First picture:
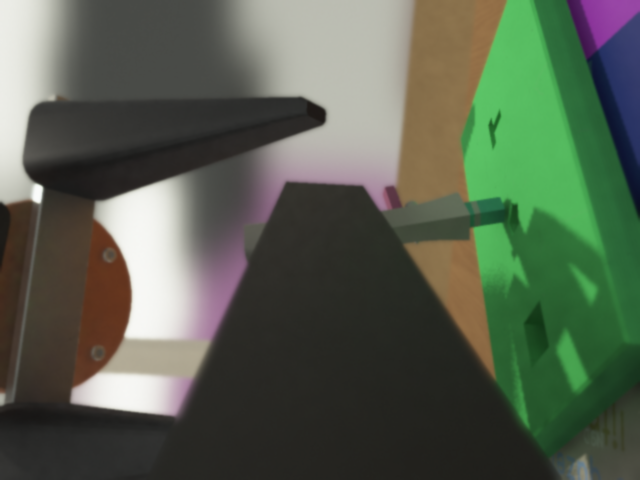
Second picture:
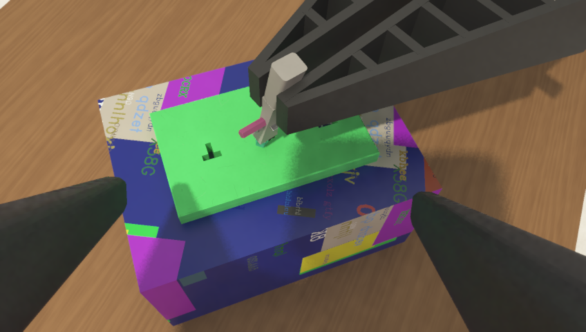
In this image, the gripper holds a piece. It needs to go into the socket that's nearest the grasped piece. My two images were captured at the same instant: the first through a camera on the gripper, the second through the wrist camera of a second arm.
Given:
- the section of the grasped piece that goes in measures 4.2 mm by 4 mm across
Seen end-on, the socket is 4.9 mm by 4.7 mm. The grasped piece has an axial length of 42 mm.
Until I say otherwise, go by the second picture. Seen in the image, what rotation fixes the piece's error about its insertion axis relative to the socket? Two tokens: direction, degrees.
clockwise 19
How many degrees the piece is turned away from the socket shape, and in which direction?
19° counterclockwise
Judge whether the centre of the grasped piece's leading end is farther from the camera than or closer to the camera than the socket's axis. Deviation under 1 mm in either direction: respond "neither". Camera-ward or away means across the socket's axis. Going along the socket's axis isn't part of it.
closer
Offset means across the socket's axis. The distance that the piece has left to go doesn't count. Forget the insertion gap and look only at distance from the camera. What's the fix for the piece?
Move it away from the camera.
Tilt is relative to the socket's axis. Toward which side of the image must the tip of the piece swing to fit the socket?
Right
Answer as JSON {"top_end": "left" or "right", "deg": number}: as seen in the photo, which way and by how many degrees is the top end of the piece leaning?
{"top_end": "right", "deg": 11}
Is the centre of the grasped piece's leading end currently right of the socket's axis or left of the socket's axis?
left
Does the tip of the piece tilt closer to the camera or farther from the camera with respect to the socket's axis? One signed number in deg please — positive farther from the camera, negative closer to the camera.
6
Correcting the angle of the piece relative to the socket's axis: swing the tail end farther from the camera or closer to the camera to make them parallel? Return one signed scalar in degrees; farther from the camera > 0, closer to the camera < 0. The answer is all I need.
6
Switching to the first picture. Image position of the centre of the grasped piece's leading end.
[501, 209]
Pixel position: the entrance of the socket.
[513, 218]
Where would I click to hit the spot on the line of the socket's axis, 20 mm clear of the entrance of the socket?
[385, 211]
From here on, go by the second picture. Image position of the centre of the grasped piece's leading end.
[260, 142]
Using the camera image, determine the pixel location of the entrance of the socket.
[268, 133]
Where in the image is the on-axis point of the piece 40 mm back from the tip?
[288, 70]
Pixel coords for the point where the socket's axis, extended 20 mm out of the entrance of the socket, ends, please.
[268, 95]
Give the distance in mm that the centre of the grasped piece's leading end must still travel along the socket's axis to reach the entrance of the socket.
0.5 mm
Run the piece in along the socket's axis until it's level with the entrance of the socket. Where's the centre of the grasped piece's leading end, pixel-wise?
[260, 143]
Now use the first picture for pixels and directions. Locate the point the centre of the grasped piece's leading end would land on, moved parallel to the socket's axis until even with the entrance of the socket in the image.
[504, 209]
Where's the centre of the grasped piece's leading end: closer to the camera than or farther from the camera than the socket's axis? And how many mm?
farther, 4.4 mm
